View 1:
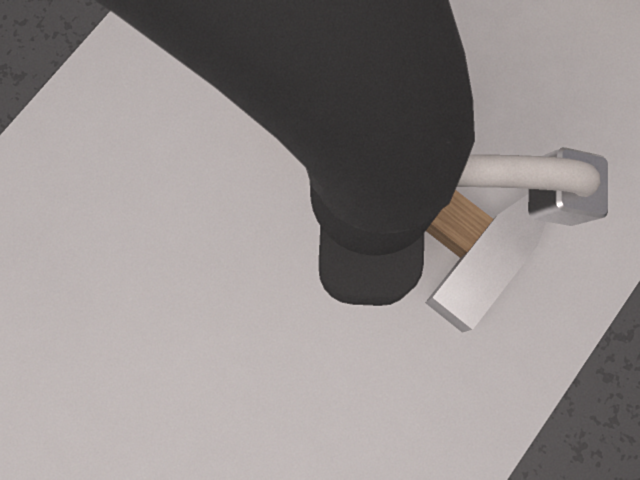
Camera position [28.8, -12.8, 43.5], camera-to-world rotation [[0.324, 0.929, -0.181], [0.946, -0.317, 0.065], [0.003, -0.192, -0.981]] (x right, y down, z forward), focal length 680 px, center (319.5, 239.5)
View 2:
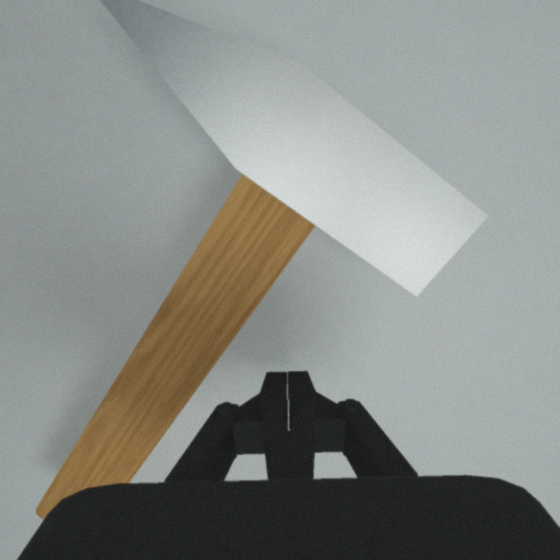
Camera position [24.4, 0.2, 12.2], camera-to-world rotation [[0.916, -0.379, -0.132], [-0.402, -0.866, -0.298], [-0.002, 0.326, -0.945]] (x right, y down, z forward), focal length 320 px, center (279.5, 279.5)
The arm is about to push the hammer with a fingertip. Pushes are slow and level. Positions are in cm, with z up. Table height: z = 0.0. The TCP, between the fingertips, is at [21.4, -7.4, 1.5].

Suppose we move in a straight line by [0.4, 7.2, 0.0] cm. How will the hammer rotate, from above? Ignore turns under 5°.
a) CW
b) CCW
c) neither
a

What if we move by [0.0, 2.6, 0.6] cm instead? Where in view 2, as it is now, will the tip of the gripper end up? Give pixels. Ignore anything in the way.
[259, 341]

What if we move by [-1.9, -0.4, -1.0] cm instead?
[251, 391]
